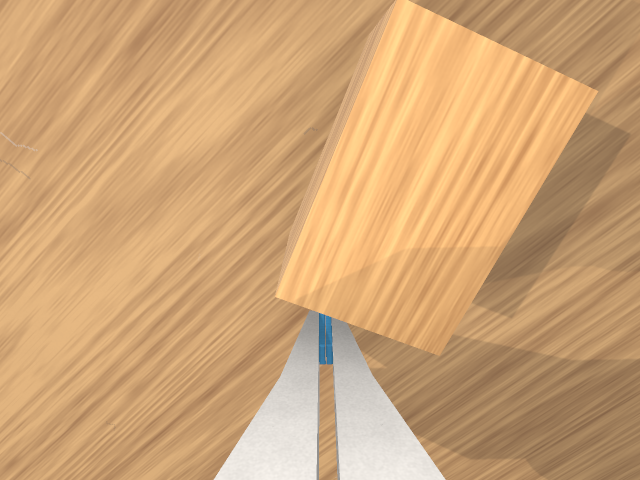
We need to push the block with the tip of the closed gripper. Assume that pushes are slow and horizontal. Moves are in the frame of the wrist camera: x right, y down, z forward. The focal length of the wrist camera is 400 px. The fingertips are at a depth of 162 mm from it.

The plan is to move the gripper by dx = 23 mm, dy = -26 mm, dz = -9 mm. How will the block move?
It slides, and turns counterclockwise by about 20° (seen from above).
